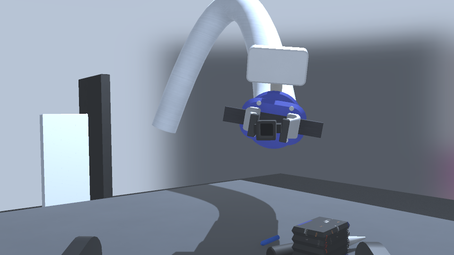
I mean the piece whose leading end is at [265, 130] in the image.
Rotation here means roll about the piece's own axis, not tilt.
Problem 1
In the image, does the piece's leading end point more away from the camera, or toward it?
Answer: Toward

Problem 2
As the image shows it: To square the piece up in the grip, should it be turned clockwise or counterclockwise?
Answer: Clockwise
